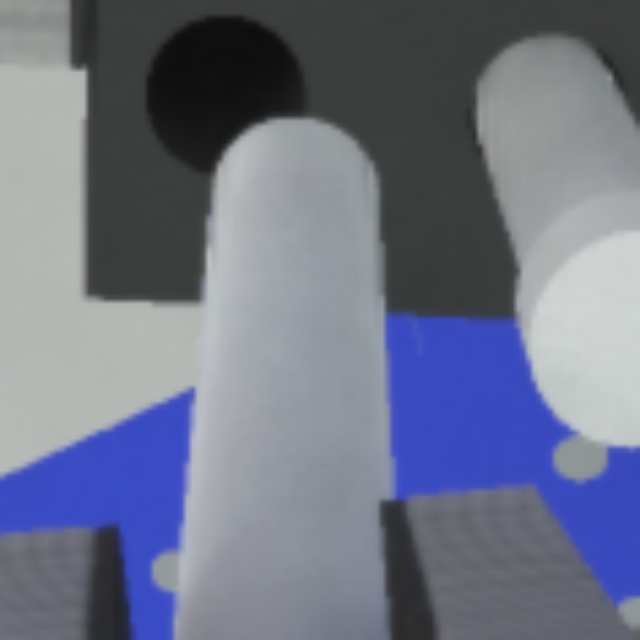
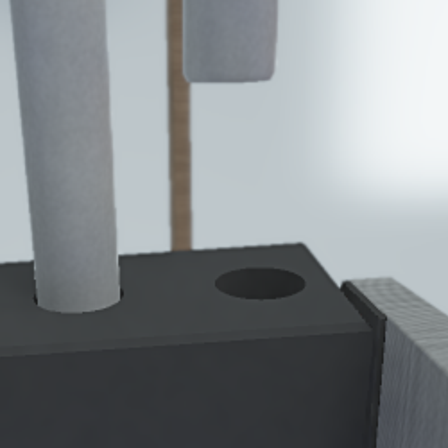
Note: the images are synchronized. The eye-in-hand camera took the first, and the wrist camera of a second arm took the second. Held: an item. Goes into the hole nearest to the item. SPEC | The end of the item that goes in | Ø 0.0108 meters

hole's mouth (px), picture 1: (226, 97)
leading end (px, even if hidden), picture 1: (295, 192)
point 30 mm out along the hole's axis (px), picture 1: (225, 211)
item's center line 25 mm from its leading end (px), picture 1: (292, 349)
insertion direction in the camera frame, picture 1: [-0.05, -0.50, 0.86]
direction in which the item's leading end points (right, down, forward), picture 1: [-0.02, -0.58, 0.82]
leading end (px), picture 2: (228, 80)
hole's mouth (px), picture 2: (260, 282)
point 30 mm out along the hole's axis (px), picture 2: (268, 33)
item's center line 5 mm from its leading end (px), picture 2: (229, 33)
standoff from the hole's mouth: 25.2 mm
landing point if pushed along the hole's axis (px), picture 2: (225, 285)
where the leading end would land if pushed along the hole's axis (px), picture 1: (288, 98)

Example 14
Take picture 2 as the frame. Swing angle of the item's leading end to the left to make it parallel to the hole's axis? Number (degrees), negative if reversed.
0

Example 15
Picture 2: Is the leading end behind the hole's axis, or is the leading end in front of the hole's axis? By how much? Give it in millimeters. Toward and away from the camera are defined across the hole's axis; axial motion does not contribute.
1.0 mm in front

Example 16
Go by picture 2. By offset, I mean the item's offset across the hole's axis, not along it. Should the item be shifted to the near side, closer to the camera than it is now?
No

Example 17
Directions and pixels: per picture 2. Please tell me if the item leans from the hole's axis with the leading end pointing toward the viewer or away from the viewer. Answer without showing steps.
toward

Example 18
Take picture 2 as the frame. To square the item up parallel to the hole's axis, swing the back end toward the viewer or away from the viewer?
toward
